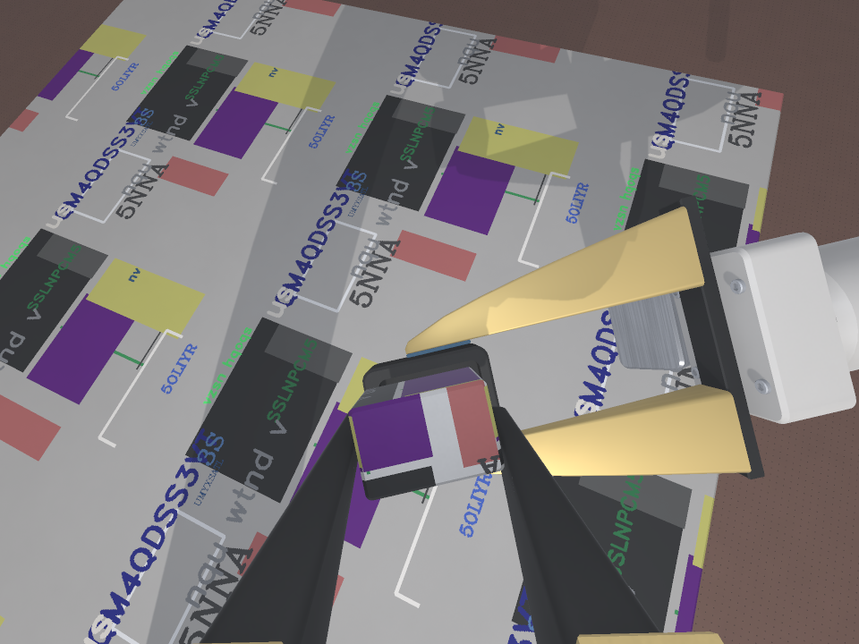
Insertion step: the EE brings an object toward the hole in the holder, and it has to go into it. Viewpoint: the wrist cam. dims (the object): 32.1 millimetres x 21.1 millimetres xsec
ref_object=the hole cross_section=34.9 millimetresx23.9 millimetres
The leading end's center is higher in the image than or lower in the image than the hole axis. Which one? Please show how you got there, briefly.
Leading end at (425, 413), hole at (435, 404)
Gap along the axis ≈ 19.0 mm
Pushed straight in, it lands at (424, 399)
Its miss has a component of 5.0 px up in the image
Scale that way ≈ 2.98 px/mm
Offset = 5.0 / 2.98 = 1.7 mm
=> Higher
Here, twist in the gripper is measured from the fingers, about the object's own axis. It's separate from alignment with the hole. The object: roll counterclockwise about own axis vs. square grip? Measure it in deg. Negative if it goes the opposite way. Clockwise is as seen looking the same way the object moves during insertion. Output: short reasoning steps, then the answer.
Across its leading end, its midline runs from (373, 425) to (476, 402)
Square in the fingers, that would run from (372, 414) to (477, 412)
So it's rolled about 11° counterclockwise
=> 11
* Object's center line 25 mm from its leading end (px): (426, 441)
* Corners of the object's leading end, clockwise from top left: (366, 392), (469, 369), (483, 434), (381, 458)
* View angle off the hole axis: 13°
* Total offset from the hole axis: 4.0 mm
